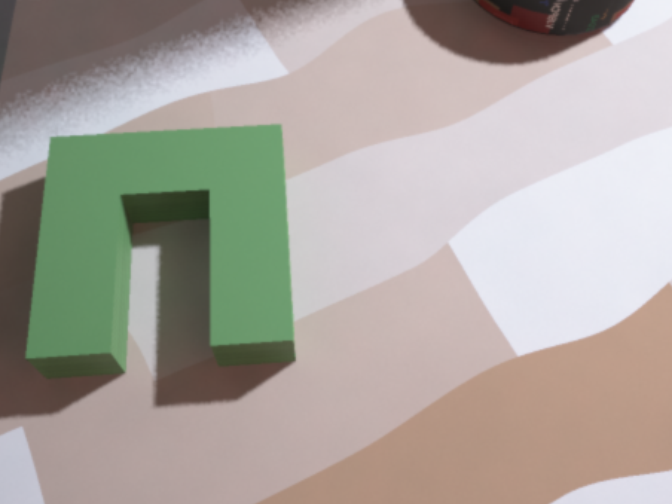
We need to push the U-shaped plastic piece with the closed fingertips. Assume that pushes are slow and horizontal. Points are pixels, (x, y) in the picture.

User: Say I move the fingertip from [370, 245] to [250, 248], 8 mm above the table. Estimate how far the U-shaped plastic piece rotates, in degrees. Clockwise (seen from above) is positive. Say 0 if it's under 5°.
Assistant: 0
